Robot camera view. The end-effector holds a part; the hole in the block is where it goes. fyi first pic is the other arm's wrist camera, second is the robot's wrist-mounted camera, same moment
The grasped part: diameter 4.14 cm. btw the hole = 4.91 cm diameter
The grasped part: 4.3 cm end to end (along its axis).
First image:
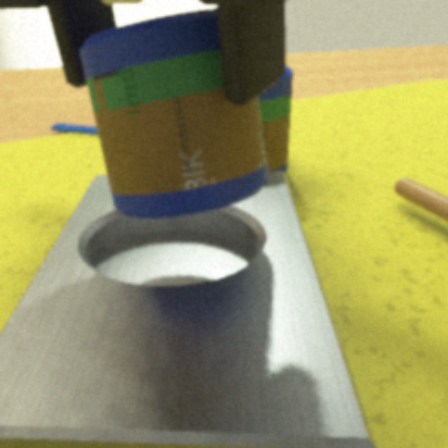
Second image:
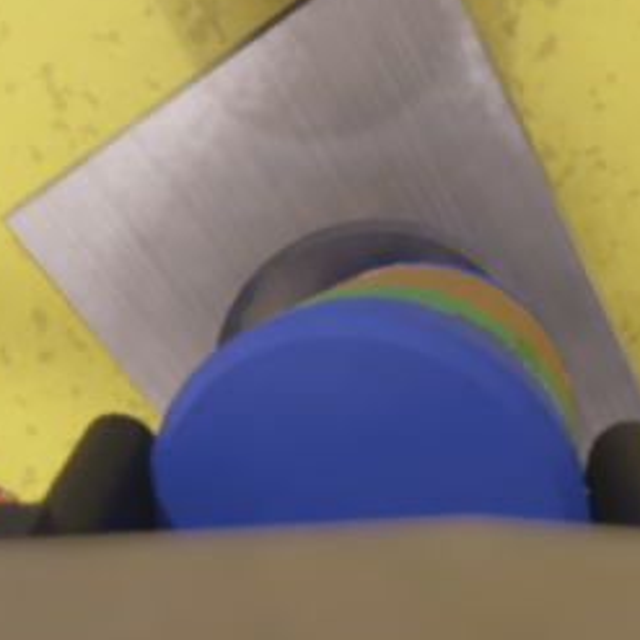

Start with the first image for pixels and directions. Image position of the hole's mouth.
(171, 234)
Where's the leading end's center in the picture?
(191, 197)
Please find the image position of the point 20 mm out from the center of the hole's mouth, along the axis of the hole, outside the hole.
(167, 167)
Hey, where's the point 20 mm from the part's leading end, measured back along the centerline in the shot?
(178, 122)
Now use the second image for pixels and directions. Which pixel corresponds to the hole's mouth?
(379, 391)
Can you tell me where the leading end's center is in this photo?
(422, 408)
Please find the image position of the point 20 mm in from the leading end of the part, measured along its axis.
(397, 456)
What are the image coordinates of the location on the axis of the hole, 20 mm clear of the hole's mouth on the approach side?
(381, 442)
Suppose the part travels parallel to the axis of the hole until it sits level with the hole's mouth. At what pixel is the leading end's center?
(417, 381)
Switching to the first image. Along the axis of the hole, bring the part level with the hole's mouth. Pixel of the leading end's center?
(192, 237)
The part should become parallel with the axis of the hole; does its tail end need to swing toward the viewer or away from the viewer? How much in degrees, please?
11 degrees toward
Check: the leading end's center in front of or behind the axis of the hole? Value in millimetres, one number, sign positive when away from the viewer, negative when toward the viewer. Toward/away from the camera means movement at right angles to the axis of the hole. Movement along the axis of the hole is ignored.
-2.2
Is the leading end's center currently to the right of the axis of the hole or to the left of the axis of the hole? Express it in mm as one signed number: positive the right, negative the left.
+5.9
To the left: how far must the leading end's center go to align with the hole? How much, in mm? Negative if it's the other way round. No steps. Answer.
+5.9
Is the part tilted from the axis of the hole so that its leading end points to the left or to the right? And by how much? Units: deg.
8 degrees right
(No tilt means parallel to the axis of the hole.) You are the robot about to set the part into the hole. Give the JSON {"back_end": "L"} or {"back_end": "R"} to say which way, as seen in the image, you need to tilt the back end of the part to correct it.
{"back_end": "R"}
